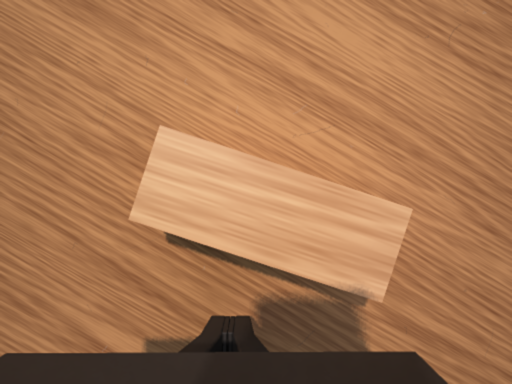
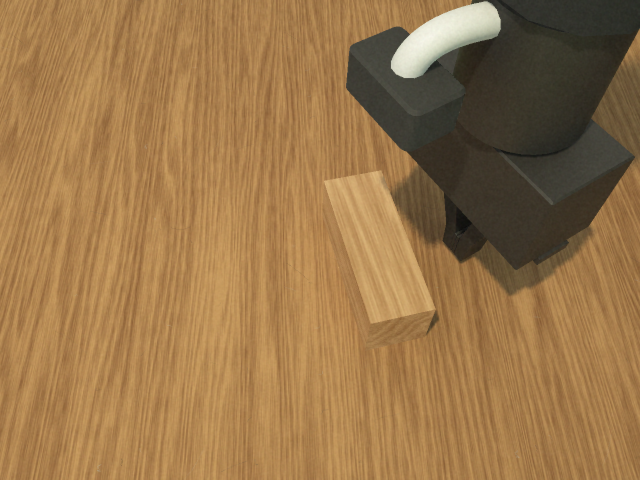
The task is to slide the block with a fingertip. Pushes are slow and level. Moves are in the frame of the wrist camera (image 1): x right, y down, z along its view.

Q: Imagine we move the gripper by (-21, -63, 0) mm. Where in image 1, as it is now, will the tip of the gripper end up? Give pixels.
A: (185, 199)

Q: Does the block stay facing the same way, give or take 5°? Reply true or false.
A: false

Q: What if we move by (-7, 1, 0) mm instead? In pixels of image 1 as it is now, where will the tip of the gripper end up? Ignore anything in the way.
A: (214, 335)

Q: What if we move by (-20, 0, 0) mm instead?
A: (187, 333)

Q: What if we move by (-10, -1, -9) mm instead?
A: (206, 342)

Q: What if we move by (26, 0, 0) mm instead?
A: (286, 333)
